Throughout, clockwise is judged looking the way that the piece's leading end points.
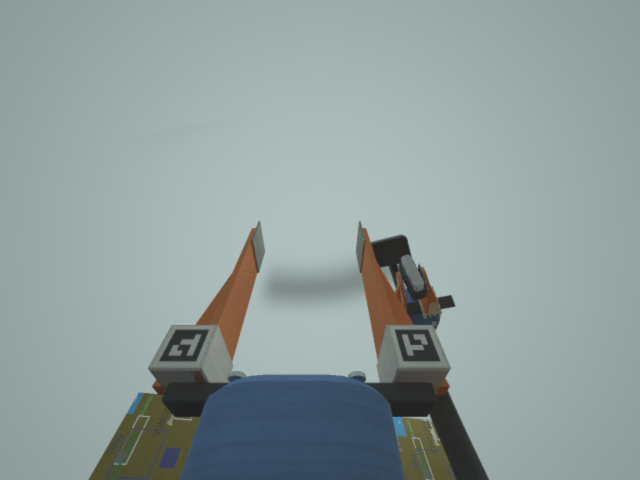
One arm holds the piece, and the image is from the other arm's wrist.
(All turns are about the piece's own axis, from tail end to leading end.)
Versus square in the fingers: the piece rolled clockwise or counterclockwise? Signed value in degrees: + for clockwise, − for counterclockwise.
8
